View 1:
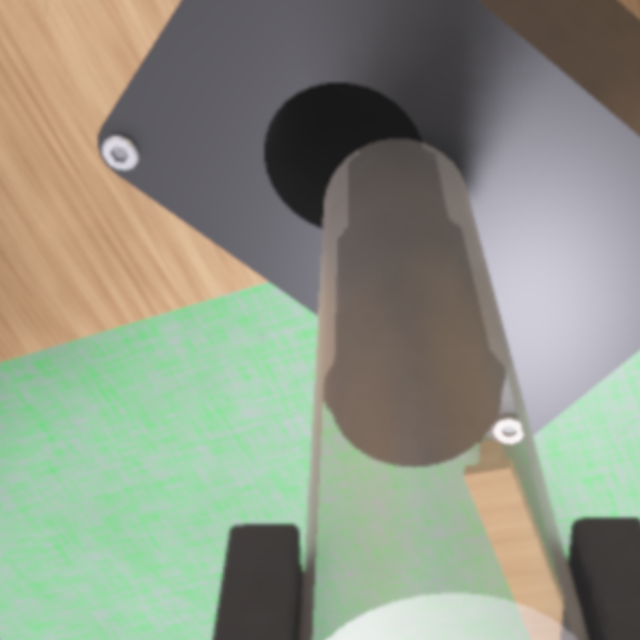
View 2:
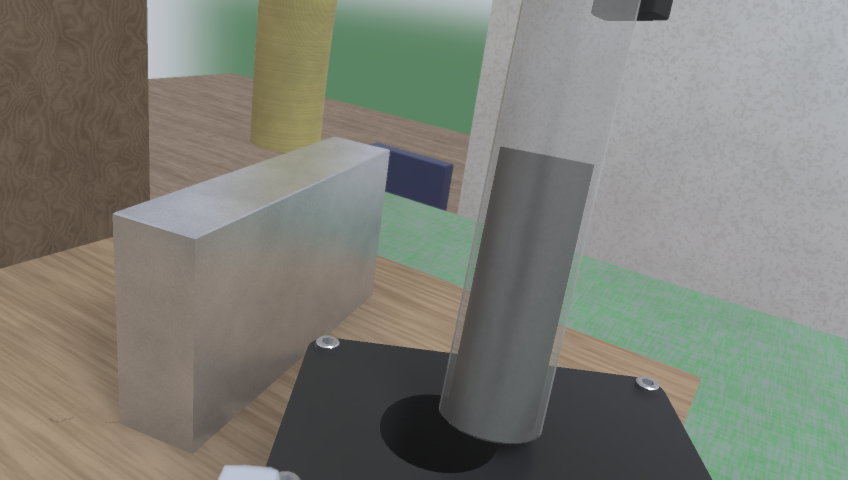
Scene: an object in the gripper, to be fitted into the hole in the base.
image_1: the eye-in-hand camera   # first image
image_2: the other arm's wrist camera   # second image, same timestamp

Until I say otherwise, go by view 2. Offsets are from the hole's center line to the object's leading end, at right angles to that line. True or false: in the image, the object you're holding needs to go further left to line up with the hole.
True

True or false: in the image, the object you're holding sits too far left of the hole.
False

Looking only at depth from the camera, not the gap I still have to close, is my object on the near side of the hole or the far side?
It's on the far side.

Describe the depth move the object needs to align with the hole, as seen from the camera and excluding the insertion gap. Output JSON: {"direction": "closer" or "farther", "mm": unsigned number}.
{"direction": "closer", "mm": 2.8}

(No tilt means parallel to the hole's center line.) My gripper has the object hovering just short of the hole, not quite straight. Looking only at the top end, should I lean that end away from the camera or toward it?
Toward the camera.
